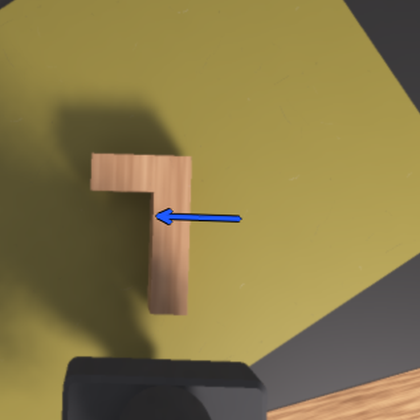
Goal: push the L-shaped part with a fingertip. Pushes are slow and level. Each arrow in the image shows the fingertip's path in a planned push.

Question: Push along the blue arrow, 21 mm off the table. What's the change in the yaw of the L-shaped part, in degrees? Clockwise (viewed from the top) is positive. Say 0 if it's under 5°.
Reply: 0
